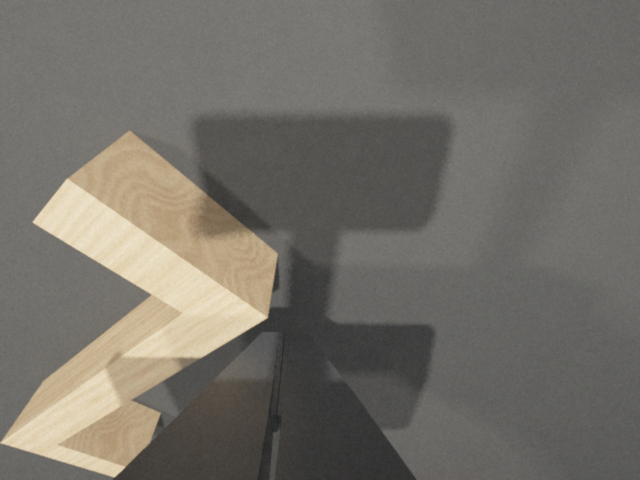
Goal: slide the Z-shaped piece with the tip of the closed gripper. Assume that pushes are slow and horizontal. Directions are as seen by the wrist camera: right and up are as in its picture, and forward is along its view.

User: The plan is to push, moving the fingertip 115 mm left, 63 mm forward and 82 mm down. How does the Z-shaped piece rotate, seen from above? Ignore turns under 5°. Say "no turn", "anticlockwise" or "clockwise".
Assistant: clockwise
